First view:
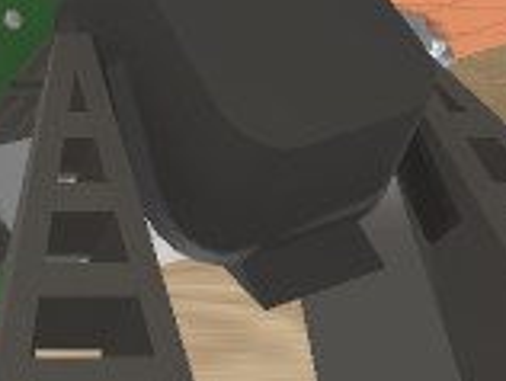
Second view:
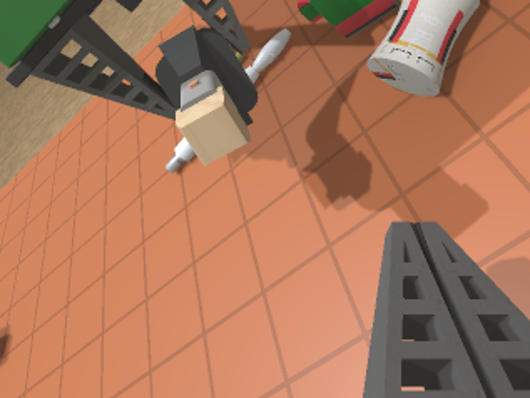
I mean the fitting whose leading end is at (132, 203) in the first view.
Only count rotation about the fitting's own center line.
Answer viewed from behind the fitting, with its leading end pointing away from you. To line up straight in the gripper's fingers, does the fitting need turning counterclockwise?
no
